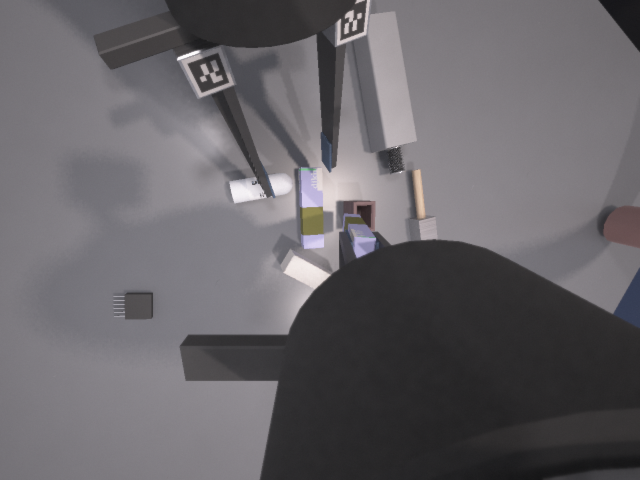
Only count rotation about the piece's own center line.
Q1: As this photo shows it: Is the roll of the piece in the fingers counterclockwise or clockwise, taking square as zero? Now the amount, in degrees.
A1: 4 deg clockwise
